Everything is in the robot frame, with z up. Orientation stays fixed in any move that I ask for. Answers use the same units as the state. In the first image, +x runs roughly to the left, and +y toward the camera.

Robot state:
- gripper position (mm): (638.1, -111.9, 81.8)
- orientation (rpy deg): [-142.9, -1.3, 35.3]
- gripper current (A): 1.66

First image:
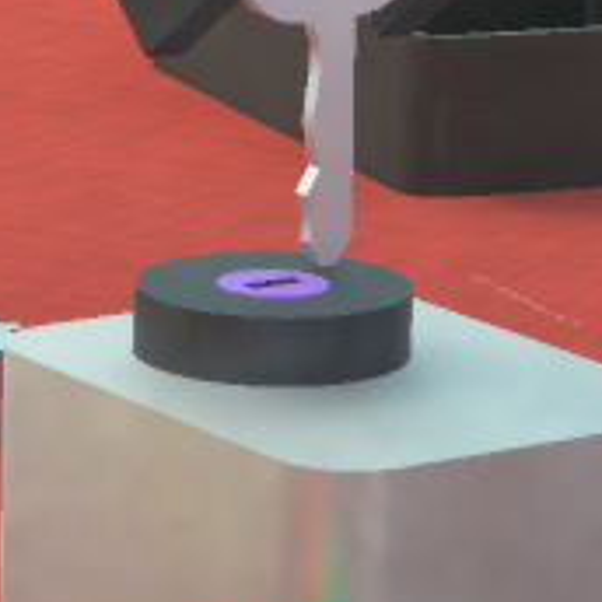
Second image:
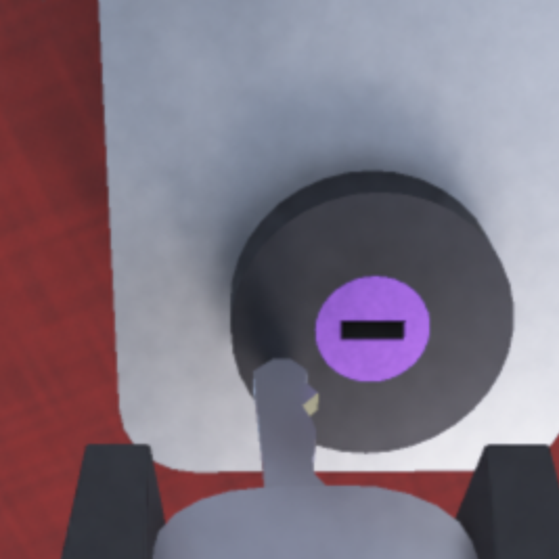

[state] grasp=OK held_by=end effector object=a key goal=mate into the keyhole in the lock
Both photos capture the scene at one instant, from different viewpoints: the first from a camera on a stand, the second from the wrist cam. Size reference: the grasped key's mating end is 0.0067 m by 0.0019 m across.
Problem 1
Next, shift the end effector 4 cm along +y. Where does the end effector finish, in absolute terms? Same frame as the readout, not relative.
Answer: (638.1, -71.9, 81.8)
